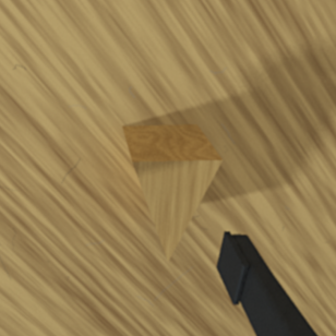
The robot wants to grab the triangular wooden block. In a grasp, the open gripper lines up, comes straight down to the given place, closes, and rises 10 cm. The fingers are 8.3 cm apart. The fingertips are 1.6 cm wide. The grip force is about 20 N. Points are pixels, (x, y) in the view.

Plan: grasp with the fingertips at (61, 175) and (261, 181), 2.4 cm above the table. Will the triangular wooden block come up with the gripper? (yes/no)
yes
